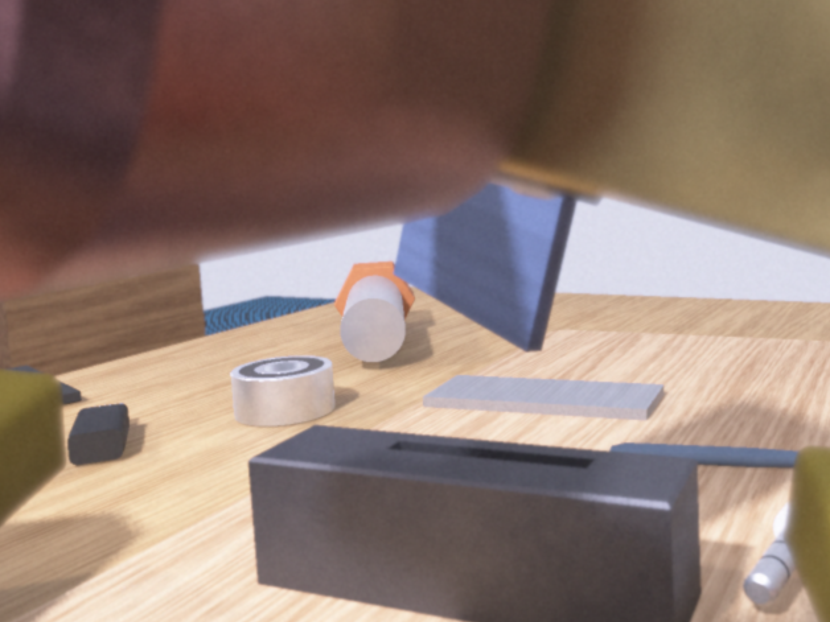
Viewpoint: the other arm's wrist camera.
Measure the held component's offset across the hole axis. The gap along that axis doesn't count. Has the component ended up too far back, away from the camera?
No
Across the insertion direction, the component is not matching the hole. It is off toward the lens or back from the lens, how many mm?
Toward the lens, 7.6 mm.
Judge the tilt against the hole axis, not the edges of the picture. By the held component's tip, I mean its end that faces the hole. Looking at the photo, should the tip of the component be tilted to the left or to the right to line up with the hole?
To the right.
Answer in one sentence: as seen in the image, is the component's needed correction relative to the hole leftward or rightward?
Its needed correction is rightward.
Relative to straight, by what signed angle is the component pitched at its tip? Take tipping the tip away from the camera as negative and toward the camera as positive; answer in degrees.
-7.2°
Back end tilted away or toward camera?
toward
